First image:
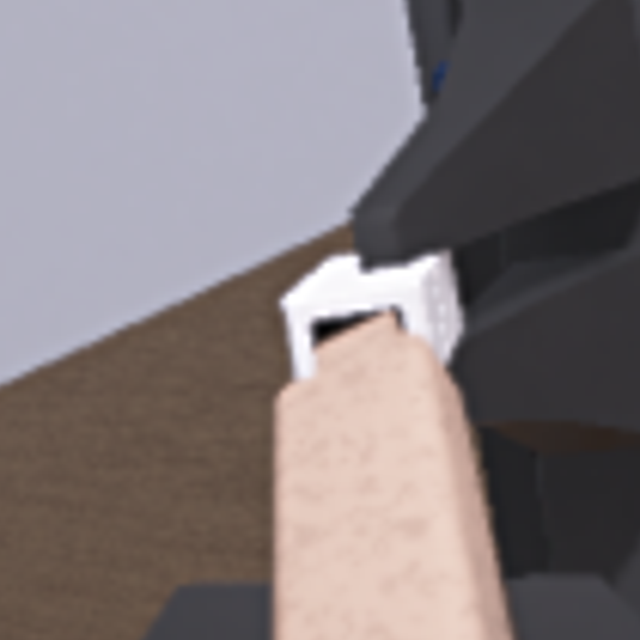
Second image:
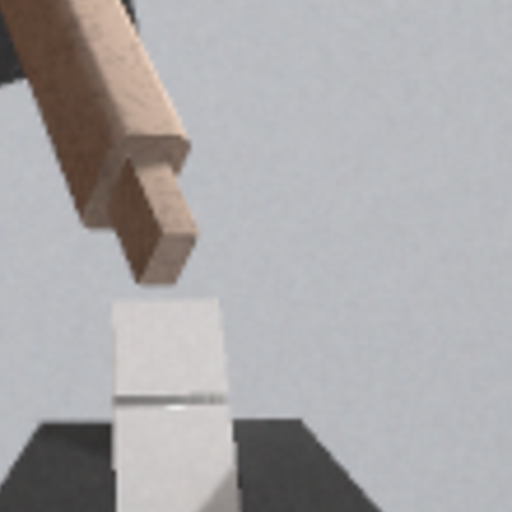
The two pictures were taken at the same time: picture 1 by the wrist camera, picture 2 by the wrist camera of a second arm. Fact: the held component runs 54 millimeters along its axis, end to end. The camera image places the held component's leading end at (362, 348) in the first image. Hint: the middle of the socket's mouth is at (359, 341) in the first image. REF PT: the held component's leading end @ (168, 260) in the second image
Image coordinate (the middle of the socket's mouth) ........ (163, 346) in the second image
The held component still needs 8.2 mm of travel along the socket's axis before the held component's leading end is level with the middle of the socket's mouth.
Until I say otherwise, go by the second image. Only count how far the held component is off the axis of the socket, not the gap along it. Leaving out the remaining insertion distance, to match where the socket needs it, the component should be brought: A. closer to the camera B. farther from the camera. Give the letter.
B
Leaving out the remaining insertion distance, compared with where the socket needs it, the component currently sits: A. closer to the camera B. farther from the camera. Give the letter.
A
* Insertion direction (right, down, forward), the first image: [0.17, 0.03, 0.98]
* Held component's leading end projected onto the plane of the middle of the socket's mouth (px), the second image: (173, 333)
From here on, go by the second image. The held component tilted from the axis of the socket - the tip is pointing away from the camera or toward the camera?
Away
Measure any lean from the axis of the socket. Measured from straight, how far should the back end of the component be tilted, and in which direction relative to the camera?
8°, away from the camera
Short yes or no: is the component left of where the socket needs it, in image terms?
No
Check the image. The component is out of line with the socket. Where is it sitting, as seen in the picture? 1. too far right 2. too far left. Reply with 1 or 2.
1
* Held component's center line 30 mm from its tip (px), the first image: (386, 576)
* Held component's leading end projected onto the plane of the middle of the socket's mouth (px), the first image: (376, 329)
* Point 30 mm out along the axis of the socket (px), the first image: (292, 428)
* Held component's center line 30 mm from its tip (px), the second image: (69, 30)
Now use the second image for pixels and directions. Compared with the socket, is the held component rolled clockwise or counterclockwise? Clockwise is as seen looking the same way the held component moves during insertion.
Counterclockwise
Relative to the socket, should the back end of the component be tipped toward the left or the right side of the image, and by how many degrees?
Toward the right side, 15 degrees
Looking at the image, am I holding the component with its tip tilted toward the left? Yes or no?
No
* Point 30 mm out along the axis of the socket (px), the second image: (149, 116)
